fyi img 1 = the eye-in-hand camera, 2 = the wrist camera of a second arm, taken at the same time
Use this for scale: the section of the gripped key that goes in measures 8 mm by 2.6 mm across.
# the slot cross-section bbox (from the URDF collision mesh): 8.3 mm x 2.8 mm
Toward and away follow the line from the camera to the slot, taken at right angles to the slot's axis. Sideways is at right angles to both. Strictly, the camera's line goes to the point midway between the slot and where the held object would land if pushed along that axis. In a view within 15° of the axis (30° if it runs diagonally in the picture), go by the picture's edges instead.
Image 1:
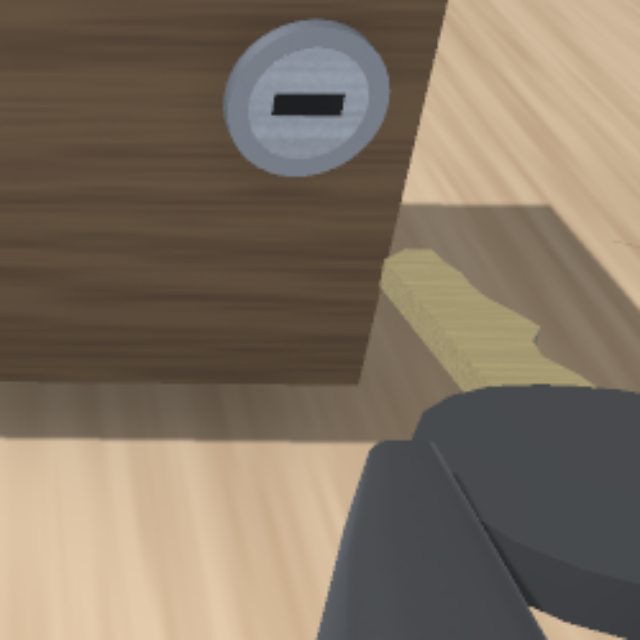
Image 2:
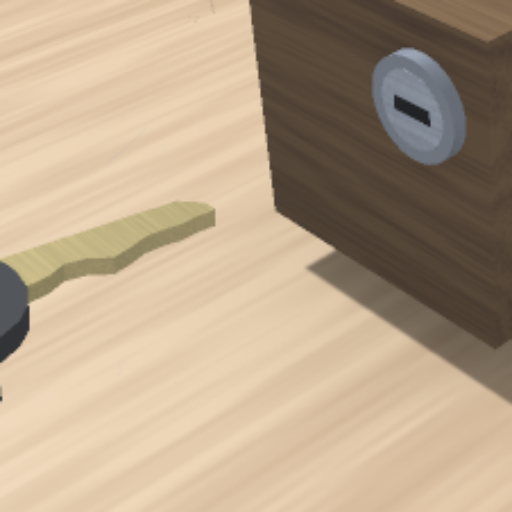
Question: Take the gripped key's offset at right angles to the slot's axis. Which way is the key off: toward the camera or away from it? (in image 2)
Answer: Toward the camera, 0.9 mm.
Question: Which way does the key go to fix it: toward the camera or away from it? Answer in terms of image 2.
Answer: Away from the camera, 0.9 mm.
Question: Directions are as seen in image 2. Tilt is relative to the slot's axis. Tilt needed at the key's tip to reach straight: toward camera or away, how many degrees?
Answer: Toward, 4.8°
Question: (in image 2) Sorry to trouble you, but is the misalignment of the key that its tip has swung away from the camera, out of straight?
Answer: Yes
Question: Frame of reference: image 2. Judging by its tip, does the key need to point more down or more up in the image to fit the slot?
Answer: up
